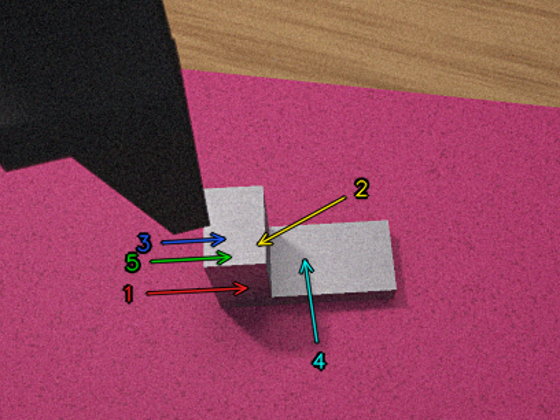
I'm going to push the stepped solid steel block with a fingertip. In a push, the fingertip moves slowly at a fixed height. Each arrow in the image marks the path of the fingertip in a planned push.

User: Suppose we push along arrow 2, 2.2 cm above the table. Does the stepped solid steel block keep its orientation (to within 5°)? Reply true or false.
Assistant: false
